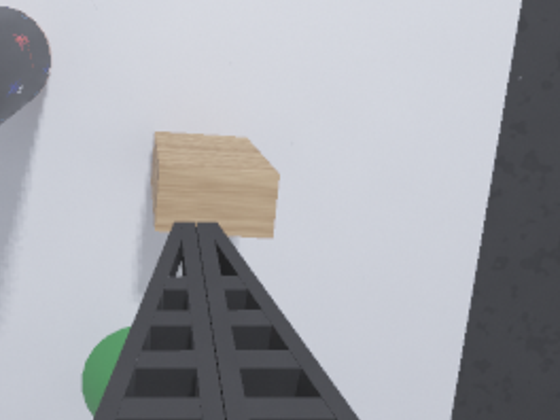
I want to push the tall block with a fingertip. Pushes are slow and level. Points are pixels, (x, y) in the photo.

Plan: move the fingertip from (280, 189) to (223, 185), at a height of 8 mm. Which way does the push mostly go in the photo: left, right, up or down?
left

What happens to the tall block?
It slides, and turns clockwise by about 20° (seen from above).
